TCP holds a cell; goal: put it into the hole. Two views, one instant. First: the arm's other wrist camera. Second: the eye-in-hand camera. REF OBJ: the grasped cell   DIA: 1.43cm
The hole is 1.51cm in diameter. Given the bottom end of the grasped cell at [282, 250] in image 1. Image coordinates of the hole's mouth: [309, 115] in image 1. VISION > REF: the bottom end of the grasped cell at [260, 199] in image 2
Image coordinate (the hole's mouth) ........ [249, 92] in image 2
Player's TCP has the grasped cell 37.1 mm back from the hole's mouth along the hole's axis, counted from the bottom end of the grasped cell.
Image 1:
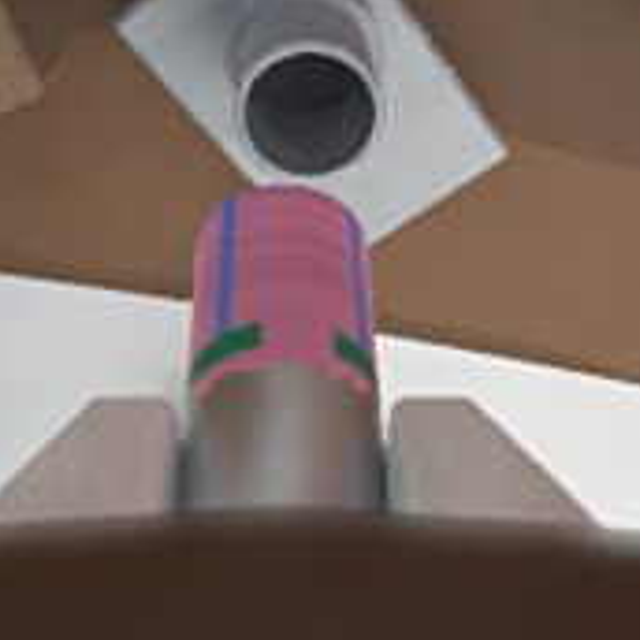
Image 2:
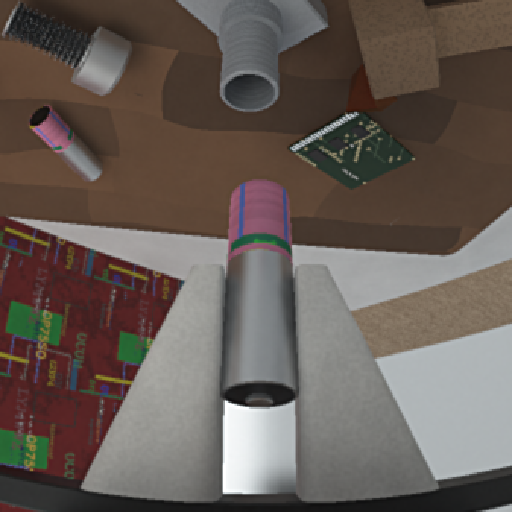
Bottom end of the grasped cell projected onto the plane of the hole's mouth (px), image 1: [282, 116]
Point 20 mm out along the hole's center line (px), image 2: [248, 145]

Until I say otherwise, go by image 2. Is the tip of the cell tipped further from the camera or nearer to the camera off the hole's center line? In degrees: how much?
Further, 13°

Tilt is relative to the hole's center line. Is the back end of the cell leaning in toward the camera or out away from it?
toward
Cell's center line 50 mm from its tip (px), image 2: [259, 397]

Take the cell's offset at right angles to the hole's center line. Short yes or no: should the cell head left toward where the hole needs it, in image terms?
Yes

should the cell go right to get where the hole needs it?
no
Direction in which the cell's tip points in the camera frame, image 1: [0.00, -0.79, 0.62]
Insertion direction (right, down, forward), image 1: [0.00, -0.62, 0.78]
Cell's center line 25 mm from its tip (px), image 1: [282, 476]
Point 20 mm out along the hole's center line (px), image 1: [313, 176]
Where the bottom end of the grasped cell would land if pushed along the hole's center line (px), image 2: [260, 92]
